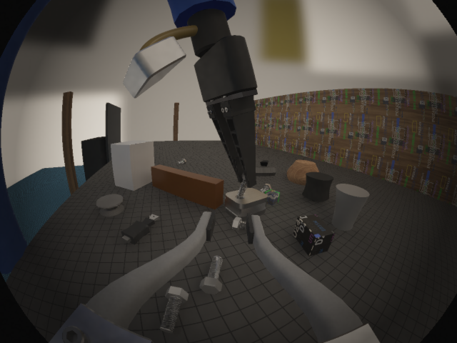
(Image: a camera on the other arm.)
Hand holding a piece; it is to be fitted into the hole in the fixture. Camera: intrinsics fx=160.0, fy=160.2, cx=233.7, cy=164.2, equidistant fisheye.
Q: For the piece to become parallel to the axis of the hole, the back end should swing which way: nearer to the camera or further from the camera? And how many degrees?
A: Hard to tell from this view: probably between 8 degrees nearer and 28 degrees further. I'd look again from closer, or from another side.
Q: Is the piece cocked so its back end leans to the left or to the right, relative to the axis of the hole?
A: Right
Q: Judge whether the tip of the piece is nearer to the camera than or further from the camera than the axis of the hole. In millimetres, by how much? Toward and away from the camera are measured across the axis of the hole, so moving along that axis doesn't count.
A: Hard to tell from this view: somewhere between 2.0 mm nearer and 13.0 mm further. I'd look again from closer, or from another side.
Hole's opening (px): (240, 196)
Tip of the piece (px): (240, 195)
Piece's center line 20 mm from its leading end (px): (244, 184)
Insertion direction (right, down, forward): [-0.05, 0.97, 0.23]
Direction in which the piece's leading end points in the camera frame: [-0.33, 0.88, 0.34]
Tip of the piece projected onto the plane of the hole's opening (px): (240, 196)
